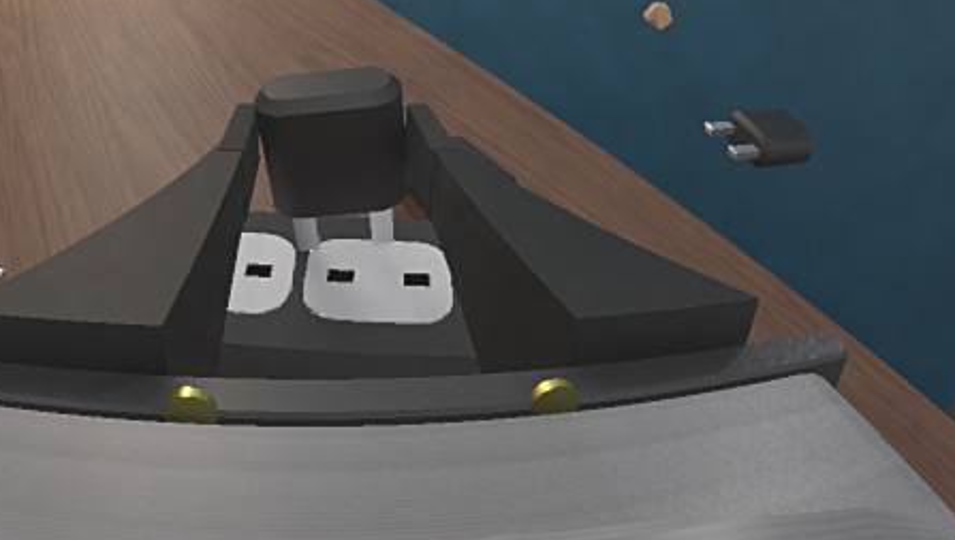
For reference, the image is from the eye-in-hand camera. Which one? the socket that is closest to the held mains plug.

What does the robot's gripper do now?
Swing the held mains plug's top 7 deg right and 2 deg away from the camera, pivoting on its tip. Turn it 5 deg clockwise, as seen from its top. Shift the held mains plug 10.3 mm right and 11.0 mm towards the camera. Then push it straight in.
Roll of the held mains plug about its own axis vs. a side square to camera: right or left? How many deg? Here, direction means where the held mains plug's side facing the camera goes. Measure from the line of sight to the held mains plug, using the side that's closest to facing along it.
2 deg left
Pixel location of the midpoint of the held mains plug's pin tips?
(345, 243)
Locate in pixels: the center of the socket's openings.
(378, 277)
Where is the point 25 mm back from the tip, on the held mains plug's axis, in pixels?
(338, 177)
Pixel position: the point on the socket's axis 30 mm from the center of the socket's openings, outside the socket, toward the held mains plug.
(386, 195)
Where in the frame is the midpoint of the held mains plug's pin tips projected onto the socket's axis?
(379, 271)
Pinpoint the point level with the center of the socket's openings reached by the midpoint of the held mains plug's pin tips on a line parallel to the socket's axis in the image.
(345, 250)
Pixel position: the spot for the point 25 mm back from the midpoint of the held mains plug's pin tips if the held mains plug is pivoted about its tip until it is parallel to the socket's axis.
(348, 175)
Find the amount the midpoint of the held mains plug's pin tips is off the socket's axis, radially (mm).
15.1
